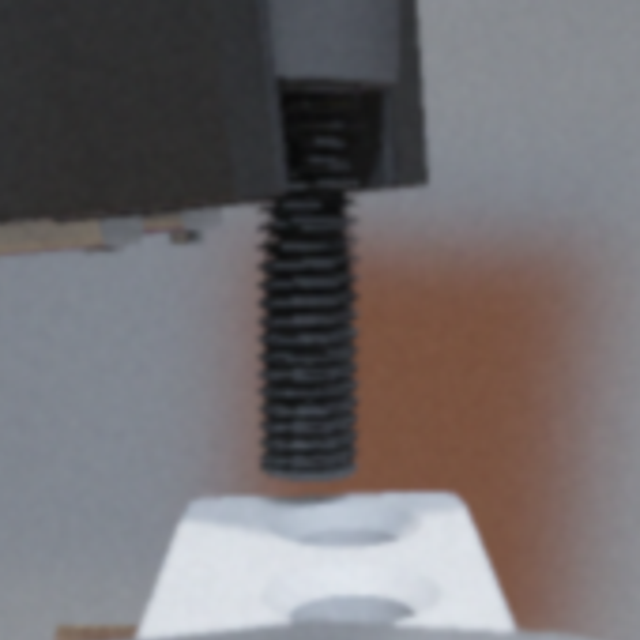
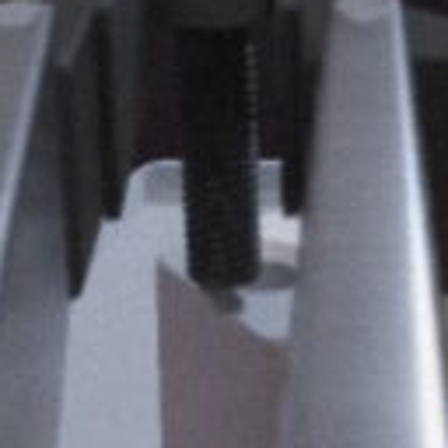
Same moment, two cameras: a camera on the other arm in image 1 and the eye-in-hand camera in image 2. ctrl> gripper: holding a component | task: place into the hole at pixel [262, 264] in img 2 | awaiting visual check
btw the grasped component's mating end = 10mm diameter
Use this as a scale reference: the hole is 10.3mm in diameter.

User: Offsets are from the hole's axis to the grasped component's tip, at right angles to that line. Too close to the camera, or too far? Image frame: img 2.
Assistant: Too close.
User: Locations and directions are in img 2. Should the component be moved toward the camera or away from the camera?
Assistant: away from the camera
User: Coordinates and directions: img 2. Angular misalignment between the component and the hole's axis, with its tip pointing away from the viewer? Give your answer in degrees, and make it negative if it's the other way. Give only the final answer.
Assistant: -1
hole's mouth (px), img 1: [346, 524]
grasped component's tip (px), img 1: [308, 470]
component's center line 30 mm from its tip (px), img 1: [308, 132]
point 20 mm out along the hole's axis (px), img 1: [341, 298]
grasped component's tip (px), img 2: [224, 272]
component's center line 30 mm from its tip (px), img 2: [213, 41]
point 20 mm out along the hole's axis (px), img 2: [260, 121]
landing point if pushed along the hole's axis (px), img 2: [225, 295]
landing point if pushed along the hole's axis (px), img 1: [309, 500]
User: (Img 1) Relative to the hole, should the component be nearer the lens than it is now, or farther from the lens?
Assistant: Nearer
